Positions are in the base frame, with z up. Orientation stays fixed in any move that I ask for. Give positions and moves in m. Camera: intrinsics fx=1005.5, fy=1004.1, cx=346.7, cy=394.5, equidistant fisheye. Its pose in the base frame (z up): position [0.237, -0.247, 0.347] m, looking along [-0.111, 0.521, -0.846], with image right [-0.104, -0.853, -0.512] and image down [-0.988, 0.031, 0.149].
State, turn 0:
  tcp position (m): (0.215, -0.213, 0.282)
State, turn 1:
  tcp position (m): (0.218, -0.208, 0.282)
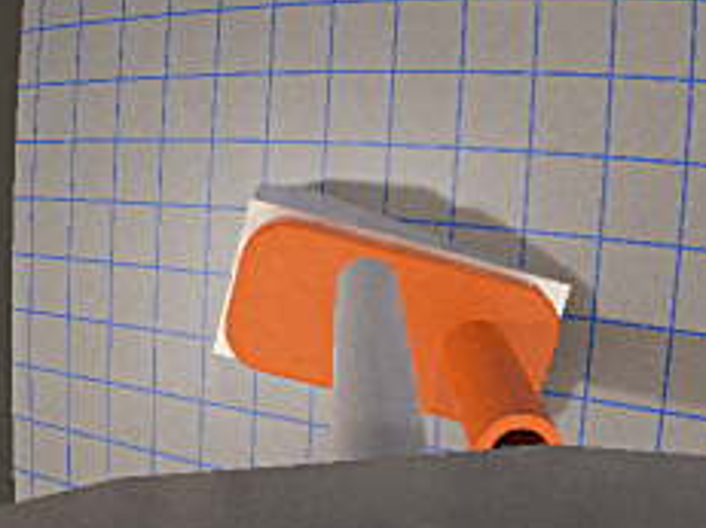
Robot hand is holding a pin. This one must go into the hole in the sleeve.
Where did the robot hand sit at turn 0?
(0.215, -0.213, 0.282)
